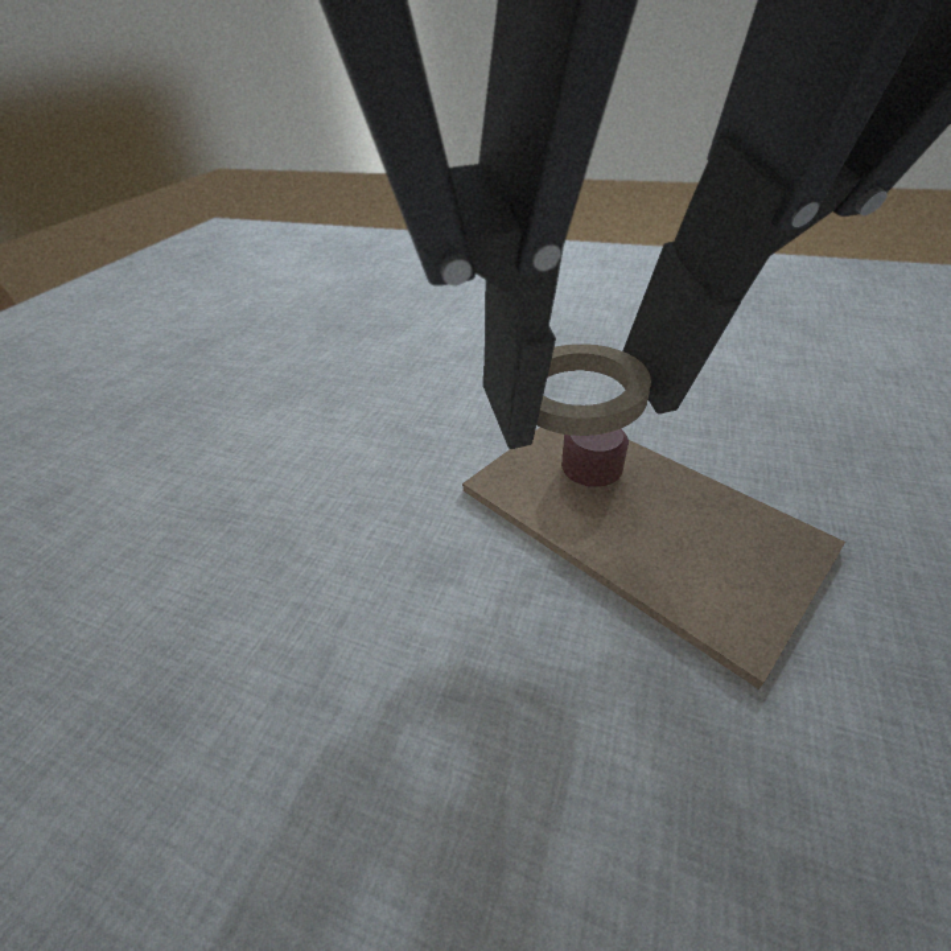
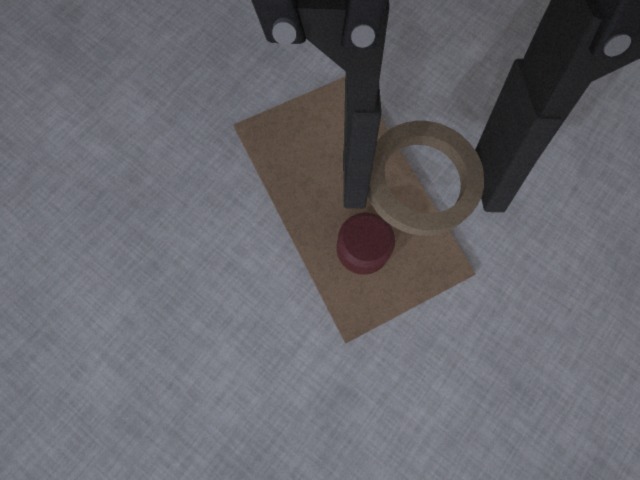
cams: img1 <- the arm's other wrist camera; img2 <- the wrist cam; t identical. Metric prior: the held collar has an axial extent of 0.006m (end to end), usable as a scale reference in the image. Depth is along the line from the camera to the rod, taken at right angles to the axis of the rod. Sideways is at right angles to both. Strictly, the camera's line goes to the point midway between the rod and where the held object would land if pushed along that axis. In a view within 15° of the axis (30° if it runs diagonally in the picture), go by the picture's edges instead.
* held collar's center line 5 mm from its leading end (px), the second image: (425, 174)
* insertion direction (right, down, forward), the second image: [-0.03, 0.26, 0.96]

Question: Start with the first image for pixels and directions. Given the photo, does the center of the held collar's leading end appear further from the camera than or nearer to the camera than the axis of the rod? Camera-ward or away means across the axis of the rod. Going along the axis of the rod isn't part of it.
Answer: nearer

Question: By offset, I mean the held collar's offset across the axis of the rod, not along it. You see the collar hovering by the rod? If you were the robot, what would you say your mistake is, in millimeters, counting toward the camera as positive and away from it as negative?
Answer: +17 mm
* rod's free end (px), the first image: (596, 434)
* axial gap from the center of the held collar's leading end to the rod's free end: 26 mm
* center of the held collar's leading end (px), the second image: (421, 181)
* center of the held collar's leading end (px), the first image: (579, 395)
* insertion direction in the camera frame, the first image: [0.05, 0.73, 0.68]
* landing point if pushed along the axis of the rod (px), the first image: (571, 465)
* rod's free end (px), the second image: (367, 238)
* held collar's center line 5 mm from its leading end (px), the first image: (580, 380)

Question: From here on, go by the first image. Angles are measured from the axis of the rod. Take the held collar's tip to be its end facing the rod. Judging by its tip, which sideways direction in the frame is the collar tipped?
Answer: Right

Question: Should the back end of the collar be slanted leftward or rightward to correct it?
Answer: It should be slanted rightward.
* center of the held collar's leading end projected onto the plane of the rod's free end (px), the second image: (405, 210)
